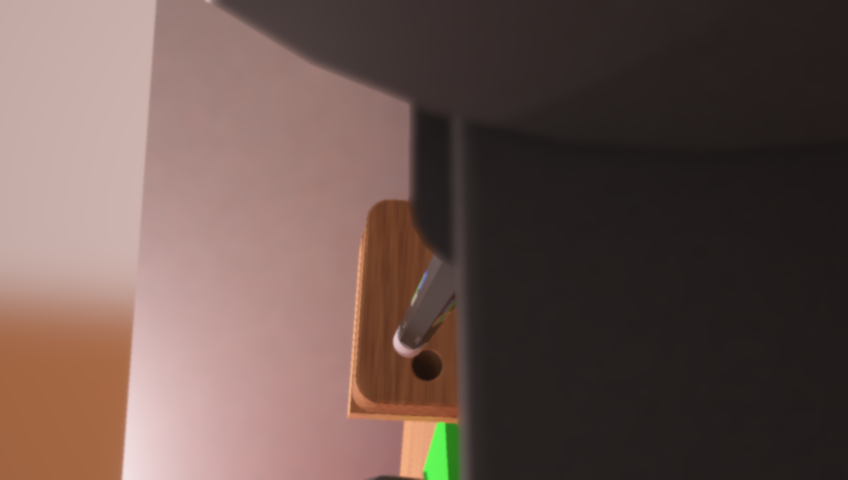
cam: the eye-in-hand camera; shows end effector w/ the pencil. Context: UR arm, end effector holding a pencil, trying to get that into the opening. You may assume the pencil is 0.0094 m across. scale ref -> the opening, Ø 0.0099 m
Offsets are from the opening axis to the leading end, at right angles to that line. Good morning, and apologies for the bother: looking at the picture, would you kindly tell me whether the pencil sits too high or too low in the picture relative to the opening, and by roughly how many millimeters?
Too high, by 5.1 mm
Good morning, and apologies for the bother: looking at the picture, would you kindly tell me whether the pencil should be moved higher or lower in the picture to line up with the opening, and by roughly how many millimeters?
Lower, by 5.1 mm
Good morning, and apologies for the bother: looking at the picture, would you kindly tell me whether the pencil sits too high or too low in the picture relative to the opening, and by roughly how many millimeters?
Too high, by 5.1 mm
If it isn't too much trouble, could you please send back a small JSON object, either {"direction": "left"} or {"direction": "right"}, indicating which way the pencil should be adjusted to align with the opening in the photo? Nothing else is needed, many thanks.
{"direction": "right"}
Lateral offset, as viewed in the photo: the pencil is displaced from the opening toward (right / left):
Left
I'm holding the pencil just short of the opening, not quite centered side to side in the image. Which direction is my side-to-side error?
Leftward.
